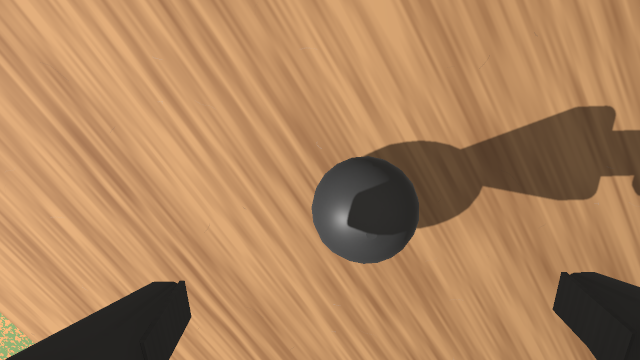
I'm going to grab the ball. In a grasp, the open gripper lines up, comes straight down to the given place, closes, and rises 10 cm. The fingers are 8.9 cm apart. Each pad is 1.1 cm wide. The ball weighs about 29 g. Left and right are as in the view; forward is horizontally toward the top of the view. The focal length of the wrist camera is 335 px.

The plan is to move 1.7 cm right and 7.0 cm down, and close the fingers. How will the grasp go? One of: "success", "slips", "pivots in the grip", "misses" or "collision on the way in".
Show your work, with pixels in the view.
Open fingertips: [287, 194] and [489, 188]
Their height above the table: 1.6 cm
Way in: clear.
The fingers overlap it by 2.9 cm from their tips.
Width at the pads: 4.4 cm
Once gripped, the pads press on it head-on.
Weight: about 29 g
Center of mass: [364, 209], 0.5 cm horizontally from the middle of where it's gripped
The pads can hold that.
Answer: success

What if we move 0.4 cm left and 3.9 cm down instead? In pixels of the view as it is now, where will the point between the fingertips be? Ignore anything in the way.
[345, 223]
